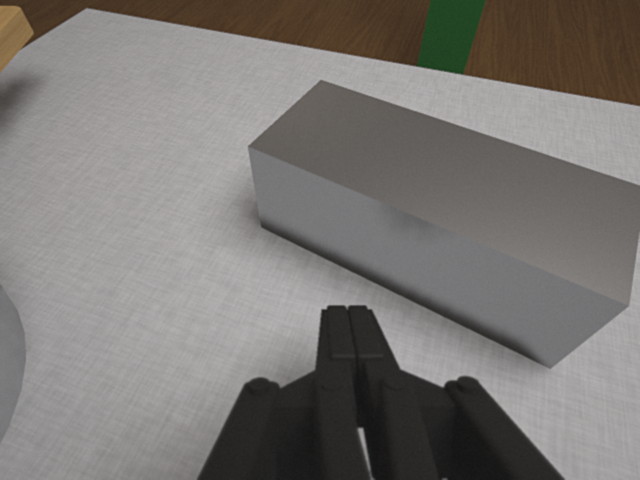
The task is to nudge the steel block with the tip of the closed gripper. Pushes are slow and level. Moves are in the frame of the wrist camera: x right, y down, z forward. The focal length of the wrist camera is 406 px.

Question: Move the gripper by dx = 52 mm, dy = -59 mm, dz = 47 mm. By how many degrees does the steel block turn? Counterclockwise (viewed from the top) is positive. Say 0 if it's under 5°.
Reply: 32

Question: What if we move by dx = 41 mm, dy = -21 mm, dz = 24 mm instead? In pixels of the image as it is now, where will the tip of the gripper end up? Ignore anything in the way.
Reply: (450, 264)

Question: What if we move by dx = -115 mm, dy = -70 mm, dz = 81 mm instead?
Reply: (117, 165)

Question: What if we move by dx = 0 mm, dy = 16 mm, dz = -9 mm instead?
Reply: (348, 395)

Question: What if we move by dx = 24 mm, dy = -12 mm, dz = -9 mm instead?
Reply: (429, 302)

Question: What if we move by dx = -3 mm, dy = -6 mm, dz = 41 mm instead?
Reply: (333, 298)

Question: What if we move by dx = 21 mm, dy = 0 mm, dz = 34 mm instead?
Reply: (391, 315)
